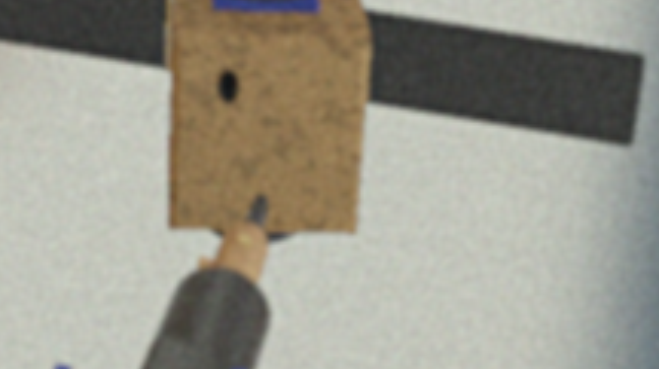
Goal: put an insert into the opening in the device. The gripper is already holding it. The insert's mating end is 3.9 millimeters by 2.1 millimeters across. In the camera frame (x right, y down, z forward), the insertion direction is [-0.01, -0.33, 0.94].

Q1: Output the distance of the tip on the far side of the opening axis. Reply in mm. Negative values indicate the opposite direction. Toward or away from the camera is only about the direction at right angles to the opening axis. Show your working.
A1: Tip at [259, 208], opening at [228, 86]
Gap along the axis ≈ 28.3 mm
Pushed straight in, it lands at [247, 88]
Its miss has a component of 3.7 px further from the camera
Scale that way ≈ 7.55 px/mm
Offset = 3.7 / 7.55 = 0.5 mm
So: 0.5

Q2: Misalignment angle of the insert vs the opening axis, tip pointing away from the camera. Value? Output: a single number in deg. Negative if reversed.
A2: 1

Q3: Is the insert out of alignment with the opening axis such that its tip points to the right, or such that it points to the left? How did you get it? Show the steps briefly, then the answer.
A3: Tip at [259, 208]
20 mm back along its center line: [220, 311]
If it were straight, that would be at [270, 315]
The difference has a component of 48.9 px to the left
At about 10.51 px/mm, that's 48.9 / 10.51 = 4.7 mm
Its back end leans asin(4.7 / 20) = 14° that way, so its tip points to the right
So: Right
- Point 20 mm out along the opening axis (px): [234, 167]
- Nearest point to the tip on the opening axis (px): [238, 206]
